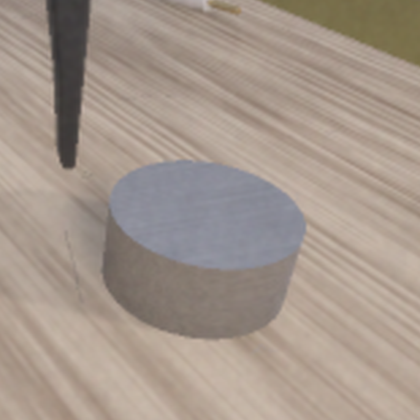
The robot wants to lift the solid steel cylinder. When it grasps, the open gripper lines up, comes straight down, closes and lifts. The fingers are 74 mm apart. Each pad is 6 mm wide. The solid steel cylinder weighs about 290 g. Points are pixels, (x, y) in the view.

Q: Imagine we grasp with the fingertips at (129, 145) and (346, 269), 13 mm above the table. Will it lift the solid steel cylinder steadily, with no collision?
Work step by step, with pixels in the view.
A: Way in: clear.
The fingers overlap it by 8 mm from their tips.
They only catch its edge, so the first finger pushes it aside.
Answer: No.
